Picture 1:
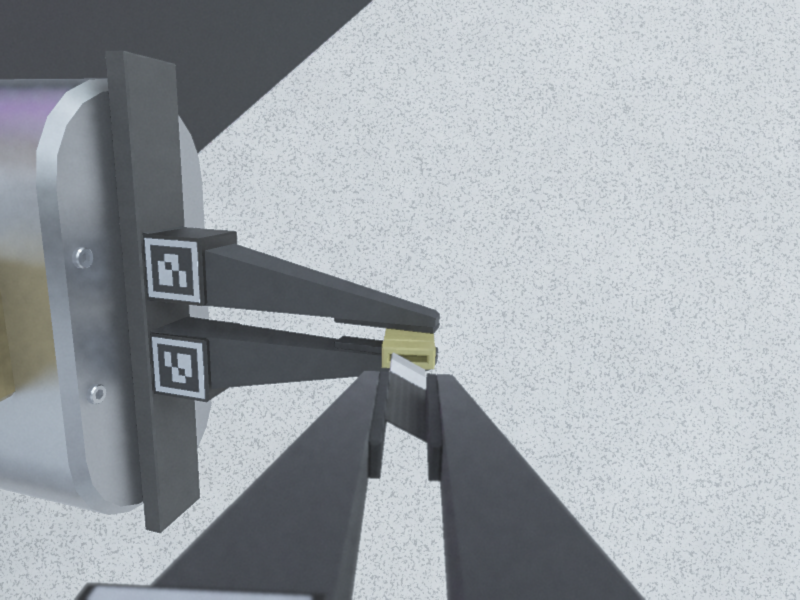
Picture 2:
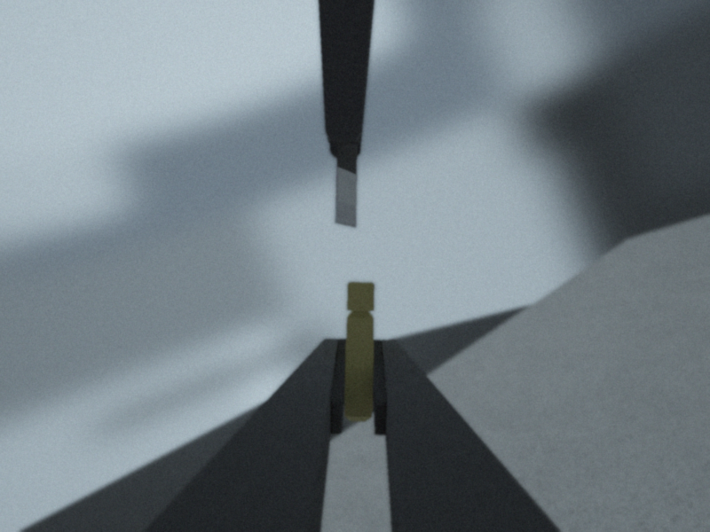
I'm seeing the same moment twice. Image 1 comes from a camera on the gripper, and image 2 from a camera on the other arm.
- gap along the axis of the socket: 10 mm

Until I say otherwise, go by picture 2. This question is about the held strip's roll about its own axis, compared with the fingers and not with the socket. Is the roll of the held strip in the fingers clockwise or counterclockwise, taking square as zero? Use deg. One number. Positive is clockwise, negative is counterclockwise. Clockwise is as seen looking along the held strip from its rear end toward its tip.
28
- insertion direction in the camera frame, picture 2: [-0.02, 1.00, -0.03]
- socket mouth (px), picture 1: (408, 358)
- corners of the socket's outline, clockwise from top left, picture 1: (389, 354), (428, 356), (427, 363), (389, 361)

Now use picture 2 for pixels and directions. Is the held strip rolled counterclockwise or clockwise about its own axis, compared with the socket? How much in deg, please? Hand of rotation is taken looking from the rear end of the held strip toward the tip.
clockwise, 28°
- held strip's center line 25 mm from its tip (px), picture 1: (406, 417)

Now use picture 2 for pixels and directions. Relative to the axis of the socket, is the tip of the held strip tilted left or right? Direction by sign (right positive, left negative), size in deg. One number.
0
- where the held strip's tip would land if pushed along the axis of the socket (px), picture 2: (344, 281)
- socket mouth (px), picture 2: (361, 281)
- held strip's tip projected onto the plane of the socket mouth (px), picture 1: (409, 345)
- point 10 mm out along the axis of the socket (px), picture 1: (407, 375)
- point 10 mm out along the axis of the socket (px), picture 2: (362, 227)
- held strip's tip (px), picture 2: (345, 225)
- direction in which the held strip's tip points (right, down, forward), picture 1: [0.03, -0.24, 0.97]
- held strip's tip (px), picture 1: (408, 362)
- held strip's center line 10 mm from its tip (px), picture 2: (347, 171)
